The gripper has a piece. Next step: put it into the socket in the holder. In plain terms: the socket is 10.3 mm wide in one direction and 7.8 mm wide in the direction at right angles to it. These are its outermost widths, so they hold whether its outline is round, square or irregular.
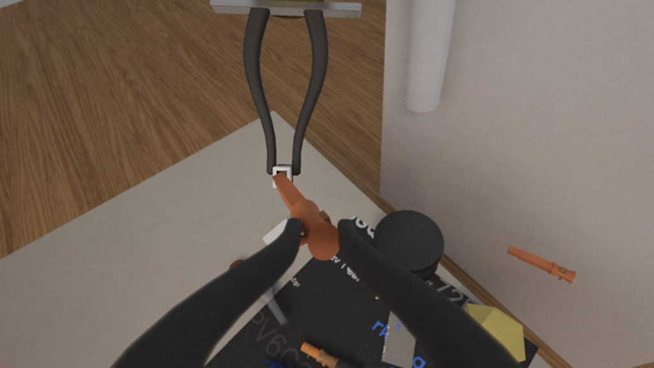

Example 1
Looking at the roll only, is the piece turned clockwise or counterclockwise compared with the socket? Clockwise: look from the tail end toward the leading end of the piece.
counterclockwise
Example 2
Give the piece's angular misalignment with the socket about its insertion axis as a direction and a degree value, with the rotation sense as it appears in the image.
anticlockwise 22 deg
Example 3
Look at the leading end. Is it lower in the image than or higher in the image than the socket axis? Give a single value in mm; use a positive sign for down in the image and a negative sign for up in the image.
-2.4
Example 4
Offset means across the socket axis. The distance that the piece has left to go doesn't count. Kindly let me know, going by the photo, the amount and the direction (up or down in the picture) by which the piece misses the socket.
Up, 2.4 mm
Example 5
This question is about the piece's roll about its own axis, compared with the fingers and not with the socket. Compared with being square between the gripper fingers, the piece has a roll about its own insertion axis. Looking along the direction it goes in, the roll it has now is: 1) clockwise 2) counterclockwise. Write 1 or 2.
2
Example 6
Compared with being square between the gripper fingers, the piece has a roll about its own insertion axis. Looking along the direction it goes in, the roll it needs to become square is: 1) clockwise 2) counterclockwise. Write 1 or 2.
1
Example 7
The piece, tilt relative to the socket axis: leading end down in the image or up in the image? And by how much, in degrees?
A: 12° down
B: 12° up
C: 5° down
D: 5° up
B
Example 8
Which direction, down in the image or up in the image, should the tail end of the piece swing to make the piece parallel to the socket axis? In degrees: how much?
up, 12°
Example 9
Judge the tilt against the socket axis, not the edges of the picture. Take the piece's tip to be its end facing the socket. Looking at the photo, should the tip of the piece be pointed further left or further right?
It should be pointed further right.
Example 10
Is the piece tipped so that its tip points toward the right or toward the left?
Its tip points toward the left.
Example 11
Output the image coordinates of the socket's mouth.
(281, 177)
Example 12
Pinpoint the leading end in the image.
(278, 179)
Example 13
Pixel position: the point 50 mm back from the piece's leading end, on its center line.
(303, 212)
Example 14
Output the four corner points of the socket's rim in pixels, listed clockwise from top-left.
(276, 170), (287, 170), (286, 184), (276, 184)
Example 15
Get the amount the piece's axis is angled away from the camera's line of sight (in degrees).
24°
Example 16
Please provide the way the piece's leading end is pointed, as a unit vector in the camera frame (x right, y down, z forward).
[-0.37, -0.33, 0.87]
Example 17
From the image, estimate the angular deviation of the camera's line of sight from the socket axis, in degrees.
9°
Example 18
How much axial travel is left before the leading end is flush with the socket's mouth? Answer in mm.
Hard to tell from nearly end-on: roughly 11 to 36 mm. A look from the side would help.
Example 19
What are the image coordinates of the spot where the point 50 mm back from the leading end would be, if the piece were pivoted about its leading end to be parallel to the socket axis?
(265, 193)
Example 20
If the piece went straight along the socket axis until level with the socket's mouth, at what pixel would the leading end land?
(284, 174)
